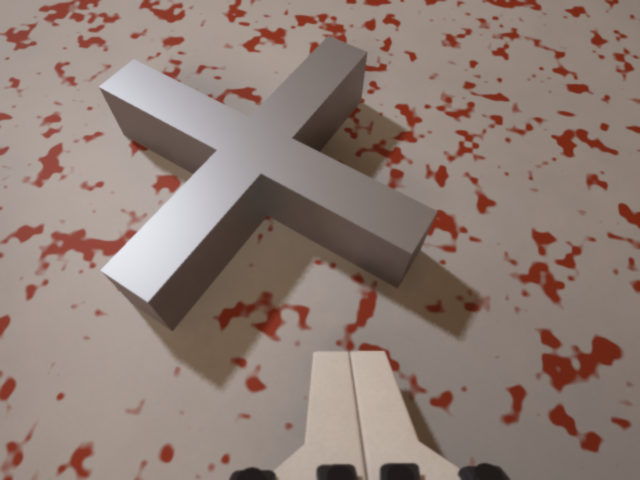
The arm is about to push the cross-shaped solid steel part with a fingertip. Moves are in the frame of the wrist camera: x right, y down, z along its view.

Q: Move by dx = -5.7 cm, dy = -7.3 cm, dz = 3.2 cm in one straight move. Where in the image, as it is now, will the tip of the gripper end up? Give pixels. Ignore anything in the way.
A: (169, 122)

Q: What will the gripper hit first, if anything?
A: The cross-shaped solid steel part
